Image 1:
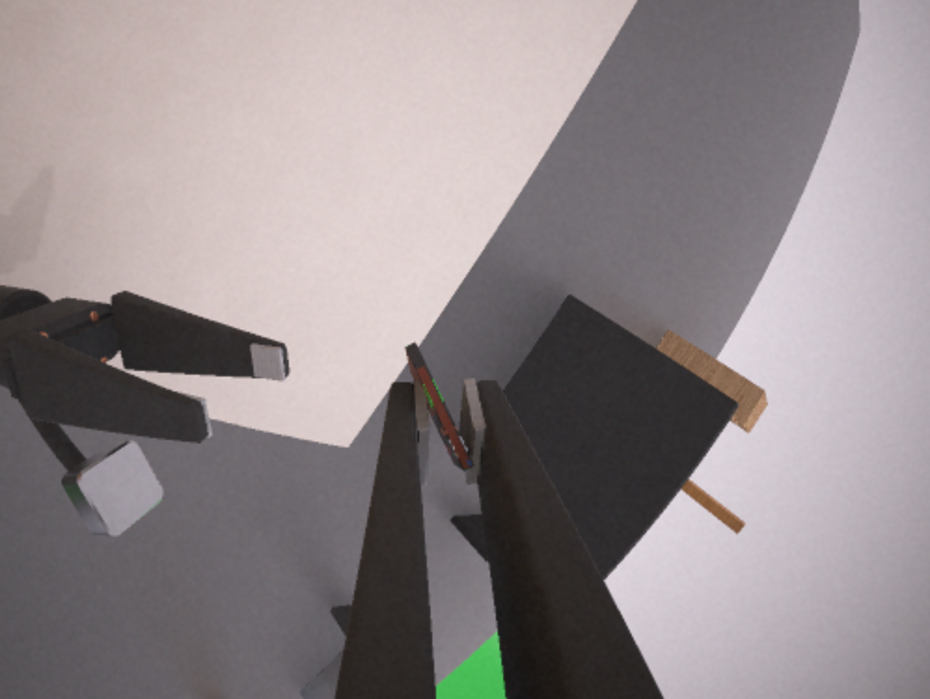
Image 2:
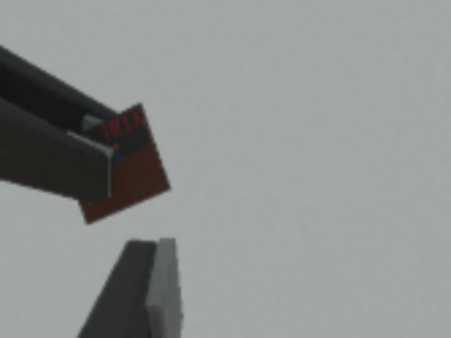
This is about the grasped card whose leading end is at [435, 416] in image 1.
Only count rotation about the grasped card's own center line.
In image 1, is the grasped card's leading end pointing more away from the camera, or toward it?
away

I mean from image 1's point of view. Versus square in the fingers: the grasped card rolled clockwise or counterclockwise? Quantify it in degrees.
counterclockwise, 24 degrees

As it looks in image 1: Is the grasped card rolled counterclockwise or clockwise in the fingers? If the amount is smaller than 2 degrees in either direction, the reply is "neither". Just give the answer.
counterclockwise
